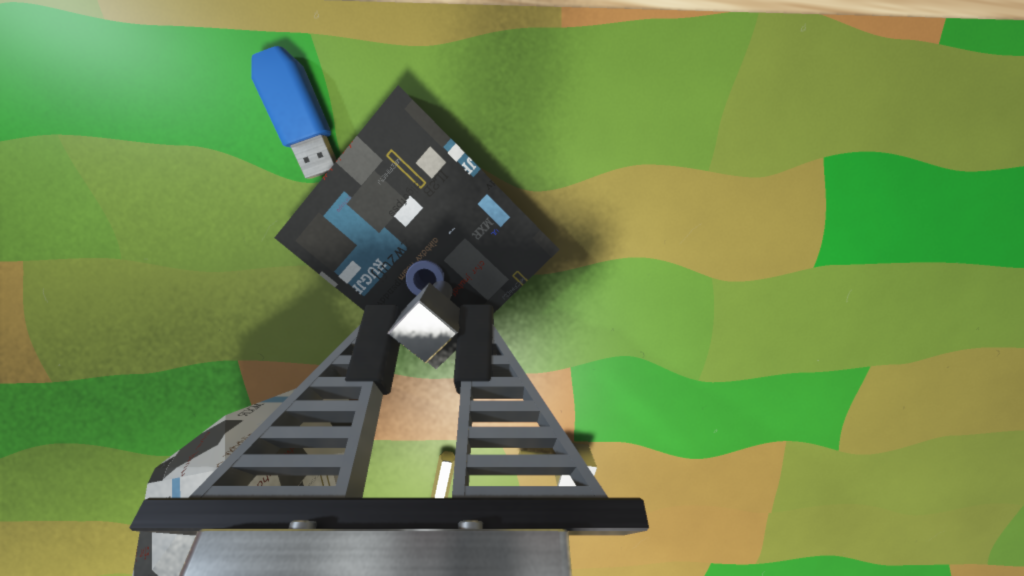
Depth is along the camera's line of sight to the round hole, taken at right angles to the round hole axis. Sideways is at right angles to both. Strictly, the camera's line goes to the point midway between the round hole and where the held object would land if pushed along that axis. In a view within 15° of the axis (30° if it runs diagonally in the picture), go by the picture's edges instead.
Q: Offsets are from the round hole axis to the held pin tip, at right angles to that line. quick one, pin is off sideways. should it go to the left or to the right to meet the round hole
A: to the left

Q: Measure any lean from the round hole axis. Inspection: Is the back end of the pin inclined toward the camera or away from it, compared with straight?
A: The back end is inclined 5° away from the camera.

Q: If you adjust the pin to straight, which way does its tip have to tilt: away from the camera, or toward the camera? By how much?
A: Away from the camera, 5 degrees

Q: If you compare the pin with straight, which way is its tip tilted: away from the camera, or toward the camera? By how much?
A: Toward the camera, 5 degrees
